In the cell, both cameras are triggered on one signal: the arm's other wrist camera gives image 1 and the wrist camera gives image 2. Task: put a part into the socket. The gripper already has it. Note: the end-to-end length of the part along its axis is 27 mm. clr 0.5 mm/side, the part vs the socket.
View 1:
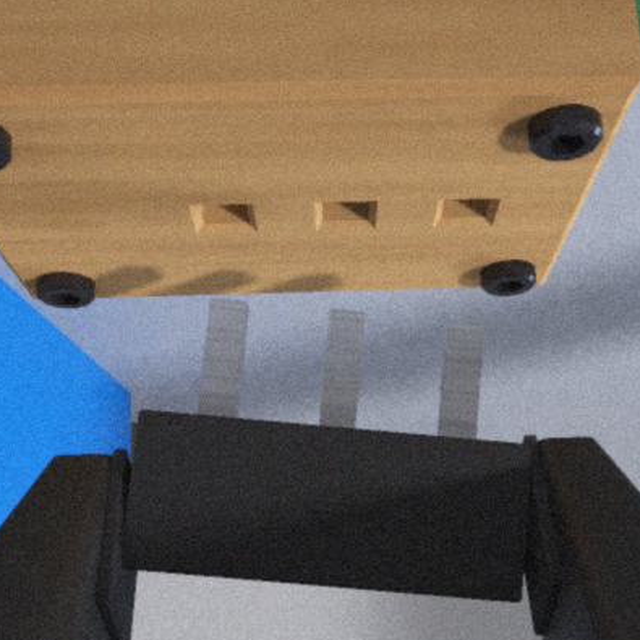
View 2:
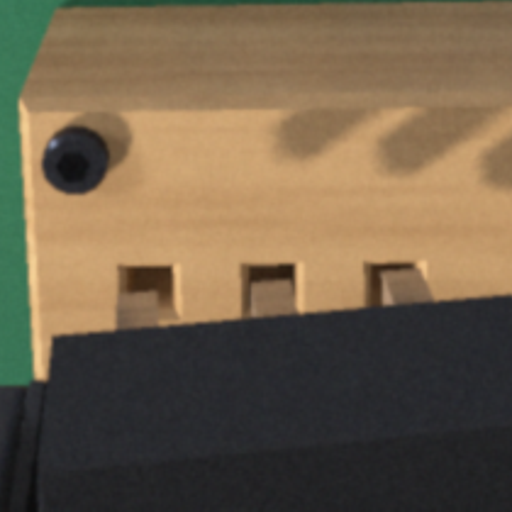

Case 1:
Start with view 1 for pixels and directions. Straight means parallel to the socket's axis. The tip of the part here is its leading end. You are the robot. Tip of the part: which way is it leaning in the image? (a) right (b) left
a
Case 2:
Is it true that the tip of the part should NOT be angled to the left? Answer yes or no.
no
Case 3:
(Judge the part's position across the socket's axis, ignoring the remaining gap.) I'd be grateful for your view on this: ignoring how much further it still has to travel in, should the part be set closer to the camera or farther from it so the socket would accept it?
closer
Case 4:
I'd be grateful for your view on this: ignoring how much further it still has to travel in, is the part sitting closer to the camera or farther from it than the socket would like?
farther
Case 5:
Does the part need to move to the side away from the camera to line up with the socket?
No
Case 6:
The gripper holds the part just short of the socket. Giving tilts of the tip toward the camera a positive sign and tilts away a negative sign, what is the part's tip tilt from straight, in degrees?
+6°
